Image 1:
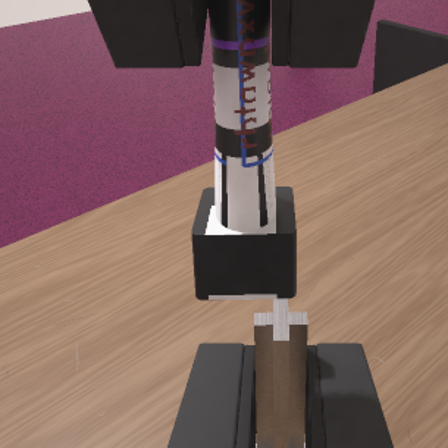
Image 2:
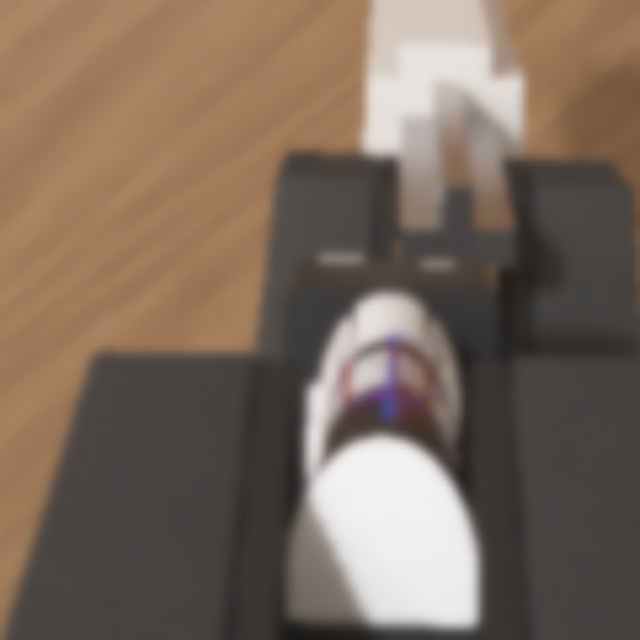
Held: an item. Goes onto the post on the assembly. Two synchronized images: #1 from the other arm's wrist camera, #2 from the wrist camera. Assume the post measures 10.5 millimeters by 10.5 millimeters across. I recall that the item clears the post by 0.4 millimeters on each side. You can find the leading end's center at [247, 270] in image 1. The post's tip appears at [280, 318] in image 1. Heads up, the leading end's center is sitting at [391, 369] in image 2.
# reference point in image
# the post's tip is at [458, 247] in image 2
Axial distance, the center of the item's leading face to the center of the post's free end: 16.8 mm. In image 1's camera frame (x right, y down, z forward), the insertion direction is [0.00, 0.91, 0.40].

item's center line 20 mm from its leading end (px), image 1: [244, 166]
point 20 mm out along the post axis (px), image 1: [281, 237]
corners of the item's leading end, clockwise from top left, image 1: [206, 245], [292, 243], [296, 299], [194, 301]
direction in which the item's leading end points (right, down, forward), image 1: [0.01, 0.96, 0.28]
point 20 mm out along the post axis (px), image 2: [465, 320]
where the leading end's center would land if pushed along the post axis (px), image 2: [391, 302]
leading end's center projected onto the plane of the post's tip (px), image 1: [249, 339]
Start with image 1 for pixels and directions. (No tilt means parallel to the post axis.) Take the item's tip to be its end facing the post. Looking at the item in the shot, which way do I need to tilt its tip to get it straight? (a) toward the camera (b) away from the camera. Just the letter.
b
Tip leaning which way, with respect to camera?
Toward the camera.
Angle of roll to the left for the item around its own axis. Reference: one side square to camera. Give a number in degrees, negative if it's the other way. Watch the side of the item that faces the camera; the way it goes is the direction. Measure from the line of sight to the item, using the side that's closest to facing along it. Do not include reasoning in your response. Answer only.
+4
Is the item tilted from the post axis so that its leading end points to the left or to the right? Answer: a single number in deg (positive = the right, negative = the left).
0
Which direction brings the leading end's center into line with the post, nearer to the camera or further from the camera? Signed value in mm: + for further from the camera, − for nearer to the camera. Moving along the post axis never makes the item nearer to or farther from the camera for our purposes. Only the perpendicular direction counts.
+5
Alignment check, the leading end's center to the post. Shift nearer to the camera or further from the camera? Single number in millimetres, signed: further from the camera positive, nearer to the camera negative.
+5
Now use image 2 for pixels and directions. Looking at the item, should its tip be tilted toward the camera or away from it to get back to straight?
toward
